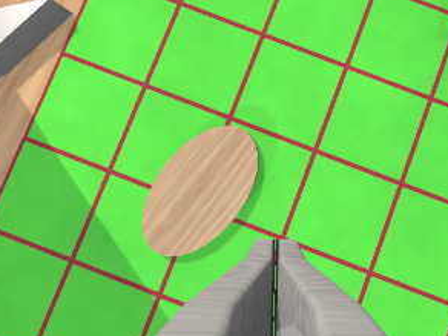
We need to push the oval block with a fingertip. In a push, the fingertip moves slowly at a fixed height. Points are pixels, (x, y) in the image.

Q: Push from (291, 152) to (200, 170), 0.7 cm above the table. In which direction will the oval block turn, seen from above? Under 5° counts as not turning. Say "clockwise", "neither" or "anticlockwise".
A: anticlockwise
